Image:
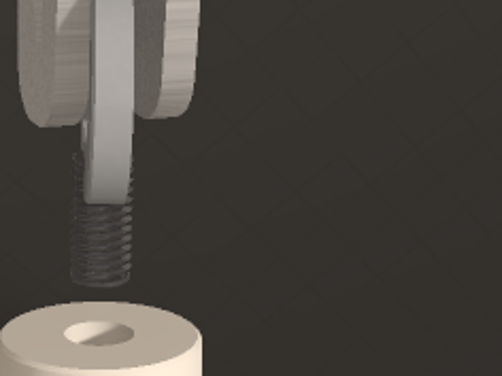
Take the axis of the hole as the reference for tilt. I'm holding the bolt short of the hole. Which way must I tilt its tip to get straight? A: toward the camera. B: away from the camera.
A

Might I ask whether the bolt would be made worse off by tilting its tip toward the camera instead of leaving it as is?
No
